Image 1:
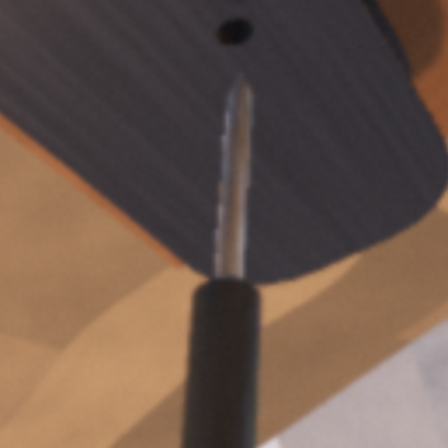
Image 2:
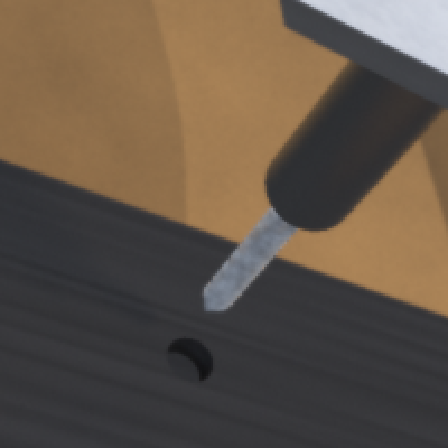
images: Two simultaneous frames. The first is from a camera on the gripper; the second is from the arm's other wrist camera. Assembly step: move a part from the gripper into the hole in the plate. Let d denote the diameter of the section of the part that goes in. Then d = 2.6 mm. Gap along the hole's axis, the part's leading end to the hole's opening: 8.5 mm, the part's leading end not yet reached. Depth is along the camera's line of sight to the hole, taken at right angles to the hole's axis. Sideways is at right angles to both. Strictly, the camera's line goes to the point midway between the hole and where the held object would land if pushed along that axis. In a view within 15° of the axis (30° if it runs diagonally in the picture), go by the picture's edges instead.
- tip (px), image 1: [241, 73]
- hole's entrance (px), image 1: [235, 32]
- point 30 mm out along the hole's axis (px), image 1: [304, 233]
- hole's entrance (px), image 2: [190, 359]
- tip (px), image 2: [206, 309]
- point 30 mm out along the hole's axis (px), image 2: [348, 185]
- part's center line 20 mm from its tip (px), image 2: [272, 232]
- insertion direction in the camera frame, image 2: [-0.55, 0.47, 0.68]
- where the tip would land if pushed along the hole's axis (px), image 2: [166, 354]
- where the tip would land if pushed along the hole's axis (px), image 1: [224, 22]
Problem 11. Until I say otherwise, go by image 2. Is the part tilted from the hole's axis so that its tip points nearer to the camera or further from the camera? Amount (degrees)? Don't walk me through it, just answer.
16° further
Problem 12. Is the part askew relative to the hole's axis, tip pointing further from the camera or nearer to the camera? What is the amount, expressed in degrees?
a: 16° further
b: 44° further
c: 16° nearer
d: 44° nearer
a
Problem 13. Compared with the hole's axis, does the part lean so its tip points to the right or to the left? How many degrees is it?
0°
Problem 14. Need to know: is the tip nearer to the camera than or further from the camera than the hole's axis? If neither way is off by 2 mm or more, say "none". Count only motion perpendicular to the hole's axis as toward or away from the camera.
none
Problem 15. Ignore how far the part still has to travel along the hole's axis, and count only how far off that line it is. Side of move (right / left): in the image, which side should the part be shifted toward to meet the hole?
Right
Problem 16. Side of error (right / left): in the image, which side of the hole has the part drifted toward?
Left
